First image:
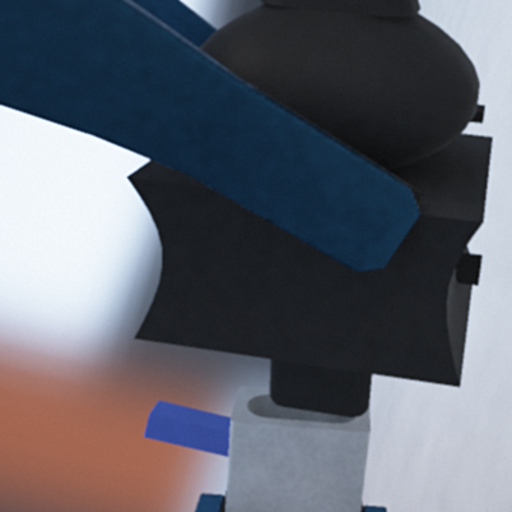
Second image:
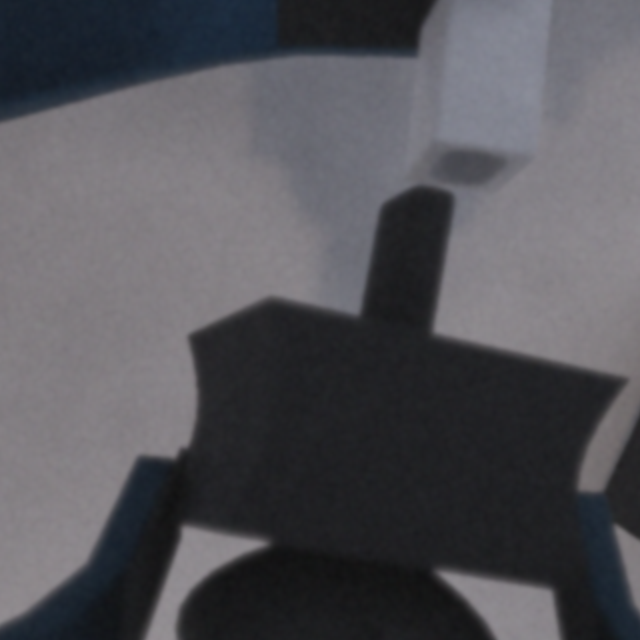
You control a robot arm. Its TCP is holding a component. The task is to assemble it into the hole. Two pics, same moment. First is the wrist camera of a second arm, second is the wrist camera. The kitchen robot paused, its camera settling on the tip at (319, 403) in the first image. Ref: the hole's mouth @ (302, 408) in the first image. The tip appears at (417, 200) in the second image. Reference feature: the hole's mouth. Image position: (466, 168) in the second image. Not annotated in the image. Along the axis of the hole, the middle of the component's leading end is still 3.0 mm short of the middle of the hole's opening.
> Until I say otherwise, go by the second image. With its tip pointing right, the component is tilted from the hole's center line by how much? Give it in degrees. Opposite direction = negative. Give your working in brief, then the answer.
Tip at (417, 200)
30 mm back along its center line: (353, 555)
If it were straight, that would be at (375, 557)
The difference has a component of 22.3 px left
At about 12.33 px/mm, that's 22.3 / 12.33 = 1.8 mm
Its tail end leans asin(1.8 / 30) = 3° that way, so its tip points right
=> 3
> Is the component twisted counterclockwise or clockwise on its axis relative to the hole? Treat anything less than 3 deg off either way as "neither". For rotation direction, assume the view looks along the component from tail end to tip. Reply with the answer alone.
clockwise
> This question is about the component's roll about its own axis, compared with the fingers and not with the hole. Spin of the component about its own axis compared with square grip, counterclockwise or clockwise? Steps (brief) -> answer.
Across its tip, its midline runs from (397, 194) to (437, 205)
Square in the fingers, that would run from (396, 196) to (438, 204)
So it's rolled about 18° clockwise
=> clockwise
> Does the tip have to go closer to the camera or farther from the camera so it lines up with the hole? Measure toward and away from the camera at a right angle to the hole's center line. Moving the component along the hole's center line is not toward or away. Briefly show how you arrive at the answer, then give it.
The second image: tip at (417, 200), hole at (466, 168)
The first image: tip at (319, 403), hole at (302, 408)
Let g be the gap along the axis, d the offset away from the second image's camera, and s the offset to the right in the second image
s ≈ -3.9 mm
In the second image it looks 3.2 mm out along the axis: 0.97 g + 0.23 d = 3.2
In the first image it looks 1.9 mm across the axis (right is positive): 0.99 d - 0.16 s = 1.9
Solving: g = 3.0 mm, d = 1.3 mm
=> closer
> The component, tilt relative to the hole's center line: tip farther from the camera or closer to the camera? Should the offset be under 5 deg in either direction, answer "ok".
ok
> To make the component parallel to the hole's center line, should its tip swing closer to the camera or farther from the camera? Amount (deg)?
closer, 3 deg
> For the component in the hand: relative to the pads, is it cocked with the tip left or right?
right
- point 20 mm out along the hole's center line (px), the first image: (316, 254)
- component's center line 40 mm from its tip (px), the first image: (339, 52)
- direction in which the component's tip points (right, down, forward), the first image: [-0.08, 0.90, 0.42]
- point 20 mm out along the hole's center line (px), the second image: (441, 400)
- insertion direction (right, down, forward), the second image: [0.11, -0.96, 0.25]
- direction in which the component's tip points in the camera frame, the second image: [0.16, -0.94, 0.30]
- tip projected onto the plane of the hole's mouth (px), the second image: (421, 166)
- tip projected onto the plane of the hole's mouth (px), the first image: (316, 425)
